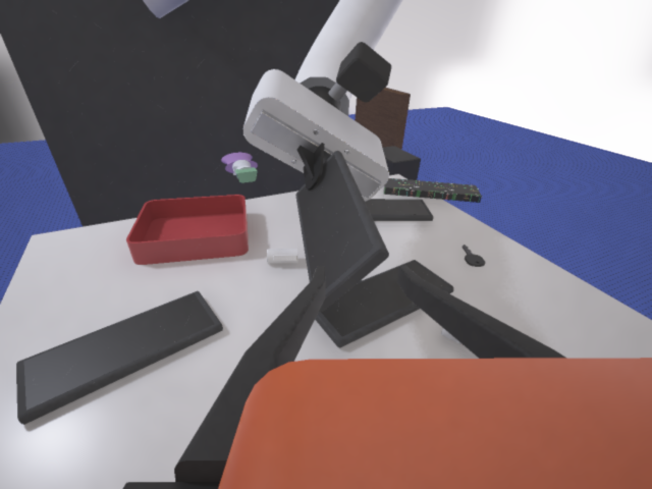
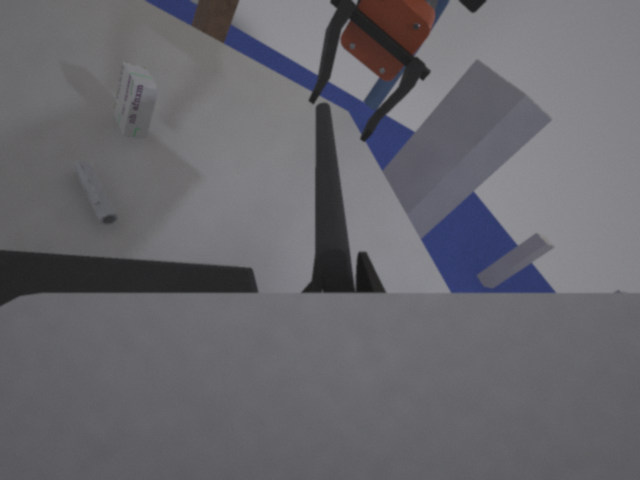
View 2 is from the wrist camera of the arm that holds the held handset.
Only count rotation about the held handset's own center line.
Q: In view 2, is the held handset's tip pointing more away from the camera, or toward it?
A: Away
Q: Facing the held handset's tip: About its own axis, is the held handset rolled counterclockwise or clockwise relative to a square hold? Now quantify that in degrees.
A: 8.9 degrees clockwise
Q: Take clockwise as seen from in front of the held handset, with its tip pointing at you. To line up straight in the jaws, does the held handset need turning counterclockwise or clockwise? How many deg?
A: 8.9 degrees counterclockwise
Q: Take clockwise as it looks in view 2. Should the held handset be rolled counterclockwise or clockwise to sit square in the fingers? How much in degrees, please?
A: 8.9 degrees clockwise
